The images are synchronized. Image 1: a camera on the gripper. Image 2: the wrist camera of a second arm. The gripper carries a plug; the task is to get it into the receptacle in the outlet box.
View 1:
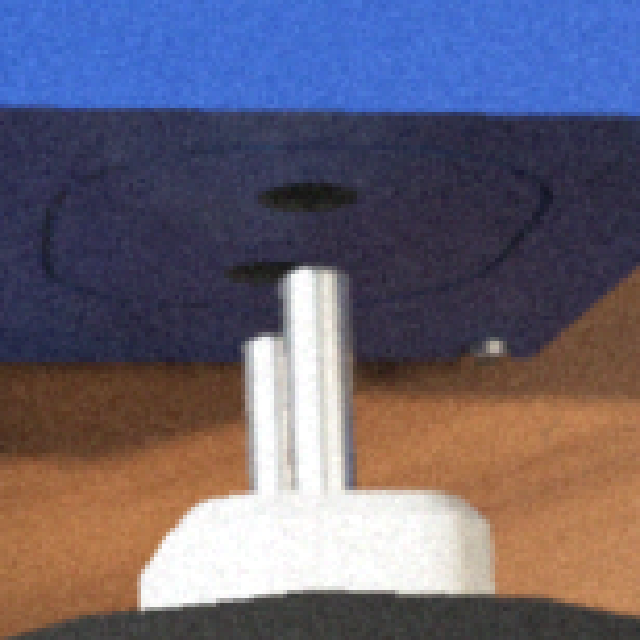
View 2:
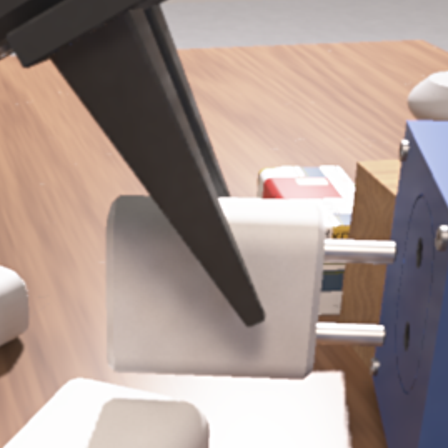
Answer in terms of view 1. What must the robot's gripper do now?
It's lined up and straight, so slide it straight in.
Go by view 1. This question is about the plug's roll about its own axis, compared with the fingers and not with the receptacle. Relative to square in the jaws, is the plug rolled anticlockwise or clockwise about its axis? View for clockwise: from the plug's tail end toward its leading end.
clockwise
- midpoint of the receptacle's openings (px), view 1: (287, 237)
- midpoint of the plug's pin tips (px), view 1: (293, 307)
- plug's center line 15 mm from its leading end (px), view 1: (301, 527)
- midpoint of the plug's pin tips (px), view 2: (389, 296)
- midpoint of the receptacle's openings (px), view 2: (413, 295)
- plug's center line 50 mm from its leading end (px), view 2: (151, 286)
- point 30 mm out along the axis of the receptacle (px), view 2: (268, 289)
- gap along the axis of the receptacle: 4.8 mm
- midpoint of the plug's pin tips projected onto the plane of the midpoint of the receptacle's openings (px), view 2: (413, 296)
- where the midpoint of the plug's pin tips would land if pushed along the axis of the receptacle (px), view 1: (290, 238)
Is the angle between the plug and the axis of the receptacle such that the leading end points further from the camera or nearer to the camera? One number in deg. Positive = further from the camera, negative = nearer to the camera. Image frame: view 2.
0
